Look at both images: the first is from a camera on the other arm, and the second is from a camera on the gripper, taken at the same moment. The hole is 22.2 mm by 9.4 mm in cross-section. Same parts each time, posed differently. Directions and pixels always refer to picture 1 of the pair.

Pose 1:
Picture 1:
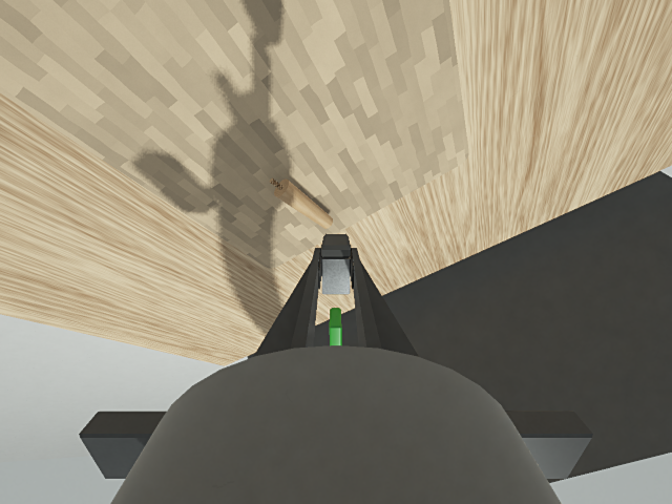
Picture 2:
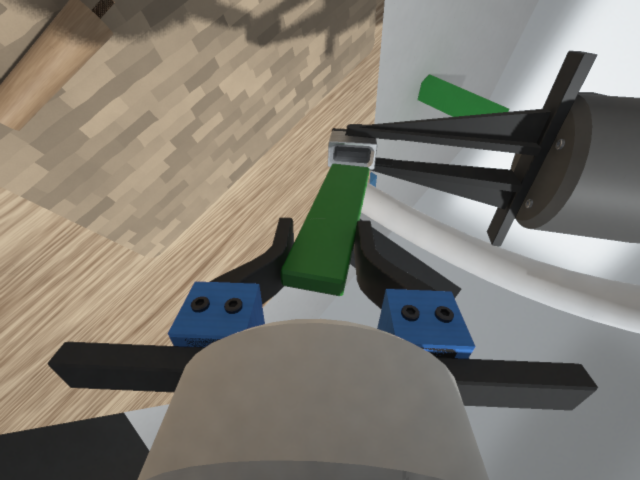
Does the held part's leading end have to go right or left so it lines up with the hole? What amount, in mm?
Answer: 0.3 mm right
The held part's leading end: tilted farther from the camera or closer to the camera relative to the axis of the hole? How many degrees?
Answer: 6 deg closer
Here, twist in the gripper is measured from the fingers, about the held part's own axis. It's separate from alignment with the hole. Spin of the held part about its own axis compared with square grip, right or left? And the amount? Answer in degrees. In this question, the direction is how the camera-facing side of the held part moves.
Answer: 0 deg
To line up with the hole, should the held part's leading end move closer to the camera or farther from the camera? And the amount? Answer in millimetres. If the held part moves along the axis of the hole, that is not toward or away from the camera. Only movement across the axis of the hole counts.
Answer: 0.1 mm closer
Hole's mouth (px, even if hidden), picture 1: (336, 283)
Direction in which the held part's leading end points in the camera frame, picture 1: [-0.01, -0.92, -0.40]
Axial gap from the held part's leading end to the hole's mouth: 22.2 mm

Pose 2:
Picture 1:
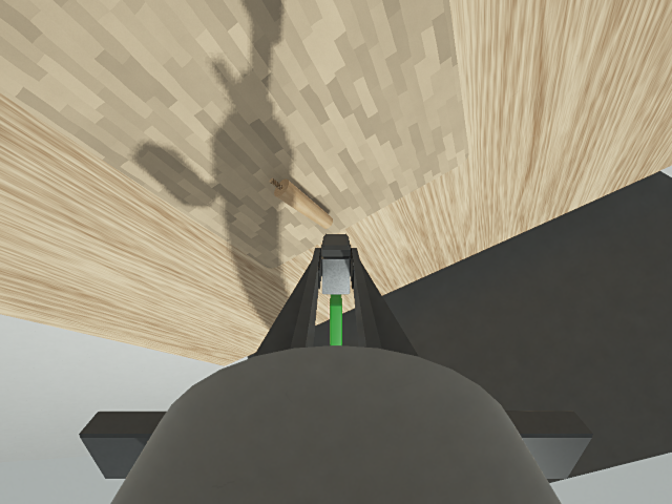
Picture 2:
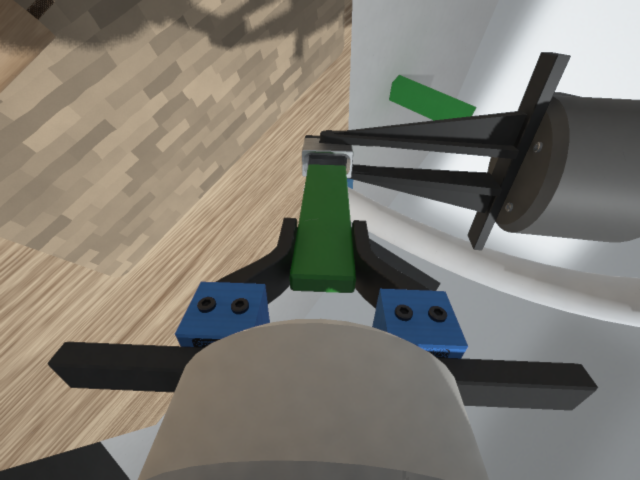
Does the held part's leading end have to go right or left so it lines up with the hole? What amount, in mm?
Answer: 0.0 mm
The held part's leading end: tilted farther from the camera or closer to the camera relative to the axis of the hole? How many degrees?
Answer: 0 deg
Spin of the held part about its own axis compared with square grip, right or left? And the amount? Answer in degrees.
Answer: 0 deg
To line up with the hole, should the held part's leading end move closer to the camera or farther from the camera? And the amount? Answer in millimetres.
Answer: 0.0 mm
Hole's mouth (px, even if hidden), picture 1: (336, 283)
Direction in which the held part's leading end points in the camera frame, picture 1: [0.00, -0.95, -0.30]
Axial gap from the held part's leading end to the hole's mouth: 8.3 mm

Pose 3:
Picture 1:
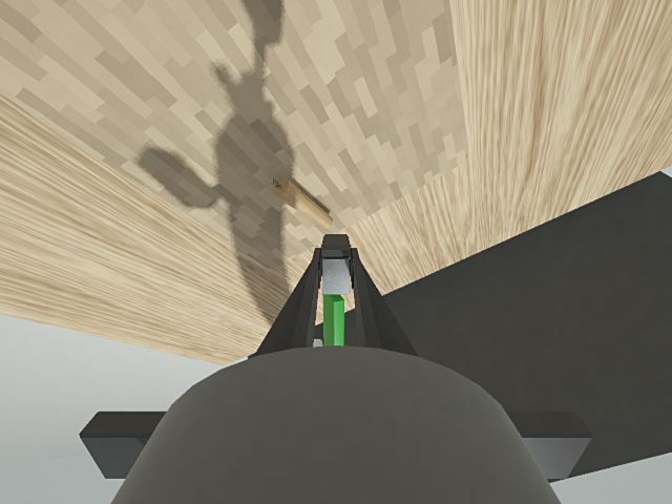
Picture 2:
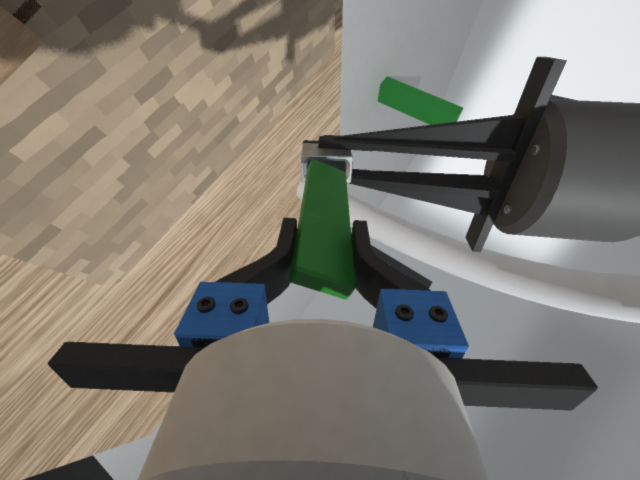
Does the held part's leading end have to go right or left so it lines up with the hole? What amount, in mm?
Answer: 1.9 mm right
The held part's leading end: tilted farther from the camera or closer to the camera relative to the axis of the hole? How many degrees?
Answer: 2 deg closer
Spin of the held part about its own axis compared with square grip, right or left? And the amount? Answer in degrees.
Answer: 21 deg right
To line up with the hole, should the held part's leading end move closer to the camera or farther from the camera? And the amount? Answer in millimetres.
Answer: 0.1 mm closer
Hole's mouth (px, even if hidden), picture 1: (336, 283)
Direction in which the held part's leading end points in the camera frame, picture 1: [-0.01, -0.94, -0.34]
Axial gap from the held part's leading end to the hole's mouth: 5.4 mm
